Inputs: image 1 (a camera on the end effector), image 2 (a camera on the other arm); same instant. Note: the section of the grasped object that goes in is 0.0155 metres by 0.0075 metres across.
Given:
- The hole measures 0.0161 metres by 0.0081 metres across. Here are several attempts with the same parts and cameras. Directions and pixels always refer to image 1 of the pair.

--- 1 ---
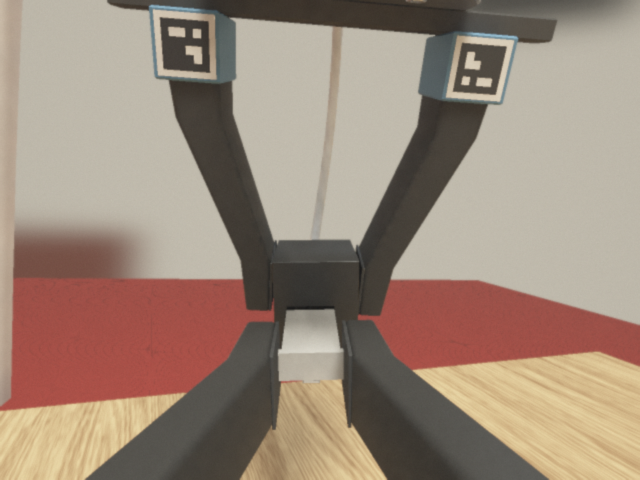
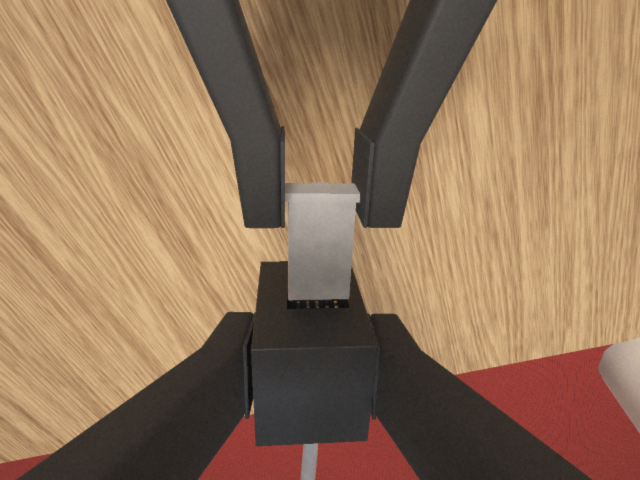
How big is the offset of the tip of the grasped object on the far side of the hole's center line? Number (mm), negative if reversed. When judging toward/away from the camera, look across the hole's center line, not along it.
0.0
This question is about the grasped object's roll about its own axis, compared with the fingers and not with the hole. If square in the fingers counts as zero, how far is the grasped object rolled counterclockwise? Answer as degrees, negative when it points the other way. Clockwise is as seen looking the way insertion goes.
0
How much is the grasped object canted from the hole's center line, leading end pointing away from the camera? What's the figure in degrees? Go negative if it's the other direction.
0
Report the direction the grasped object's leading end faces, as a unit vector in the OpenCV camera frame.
[-0.03, -0.24, 0.97]
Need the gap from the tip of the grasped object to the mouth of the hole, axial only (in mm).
2.2 mm

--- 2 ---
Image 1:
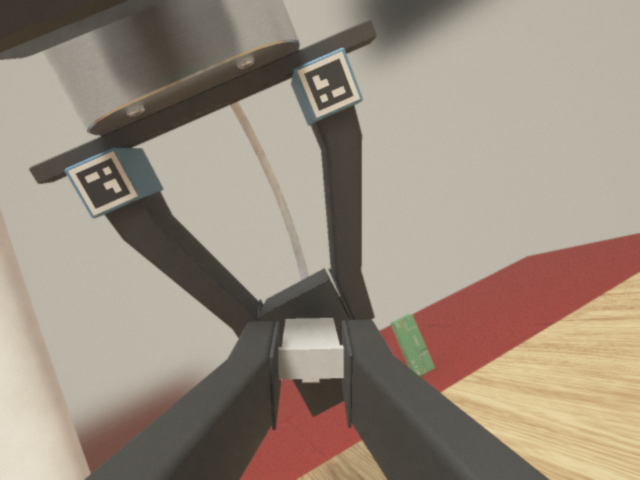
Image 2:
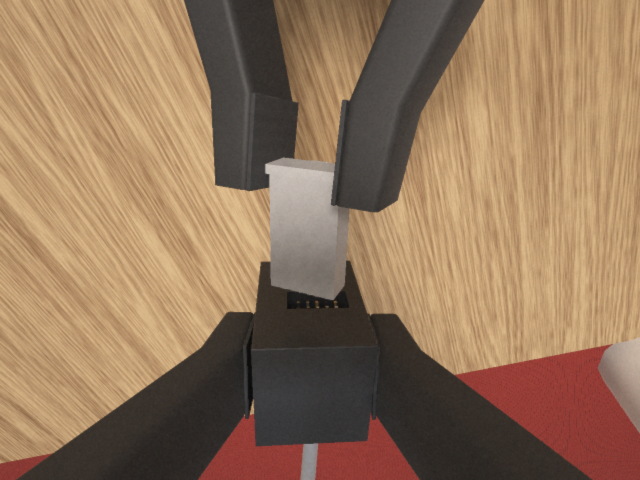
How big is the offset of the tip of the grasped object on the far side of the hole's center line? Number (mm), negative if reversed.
-9.8
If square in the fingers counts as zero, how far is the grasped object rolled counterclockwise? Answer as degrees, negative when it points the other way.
0
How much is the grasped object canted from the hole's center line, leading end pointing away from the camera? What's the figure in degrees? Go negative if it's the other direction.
-2
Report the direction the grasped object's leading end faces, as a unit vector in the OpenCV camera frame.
[-0.04, -0.10, 0.99]
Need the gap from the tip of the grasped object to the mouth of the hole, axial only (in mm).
9.8 mm

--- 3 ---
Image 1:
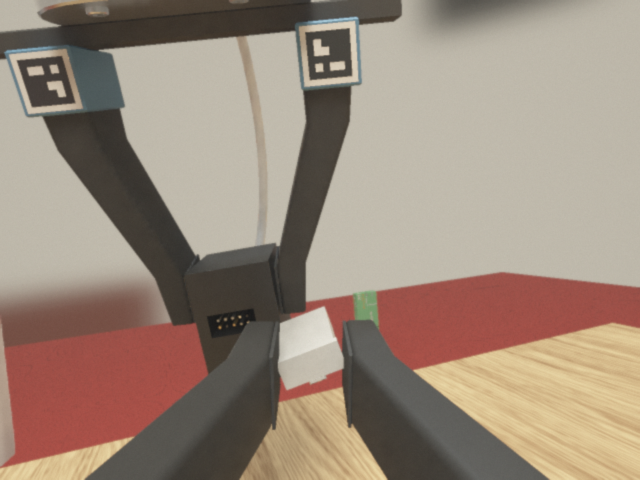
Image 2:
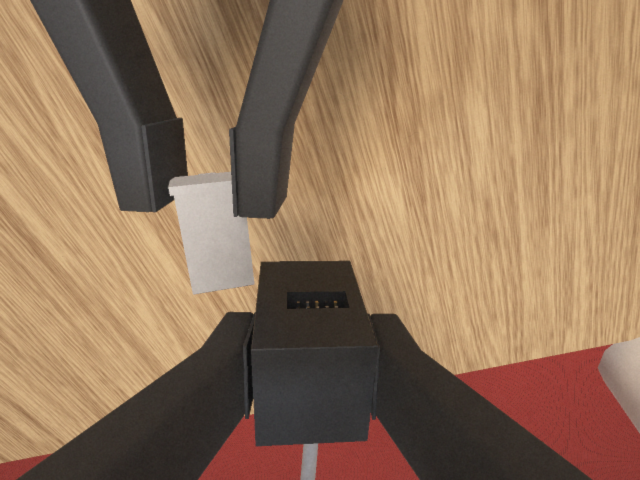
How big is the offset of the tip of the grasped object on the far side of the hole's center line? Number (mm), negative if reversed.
-7.4
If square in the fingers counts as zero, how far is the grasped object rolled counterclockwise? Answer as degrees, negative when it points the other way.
20
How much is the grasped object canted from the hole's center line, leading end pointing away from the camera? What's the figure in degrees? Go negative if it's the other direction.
2
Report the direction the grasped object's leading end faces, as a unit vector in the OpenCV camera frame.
[-0.08, -0.17, 0.98]
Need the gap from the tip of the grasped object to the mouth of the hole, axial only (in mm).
3.4 mm

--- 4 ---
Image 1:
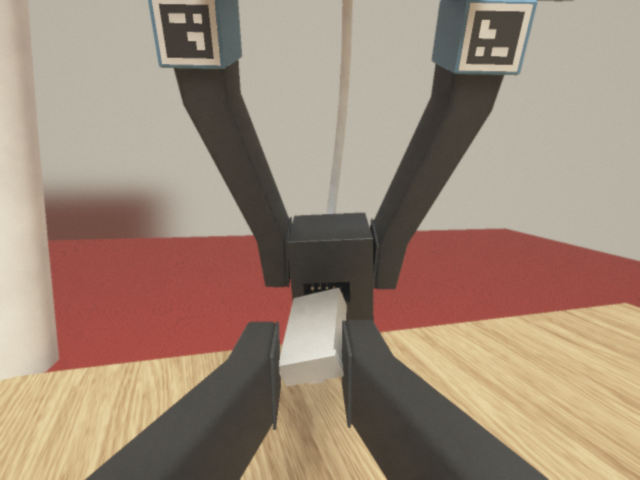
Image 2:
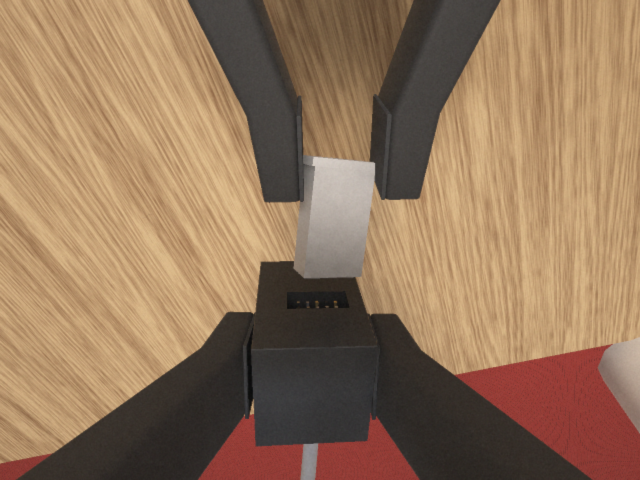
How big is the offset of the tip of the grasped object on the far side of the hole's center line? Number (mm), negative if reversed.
-1.7
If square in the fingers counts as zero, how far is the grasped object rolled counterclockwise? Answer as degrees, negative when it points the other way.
21
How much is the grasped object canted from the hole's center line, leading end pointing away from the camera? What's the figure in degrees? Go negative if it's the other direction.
-12
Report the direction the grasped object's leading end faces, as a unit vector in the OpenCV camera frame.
[0.10, -0.52, 0.85]
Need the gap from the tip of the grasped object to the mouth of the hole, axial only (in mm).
9.0 mm
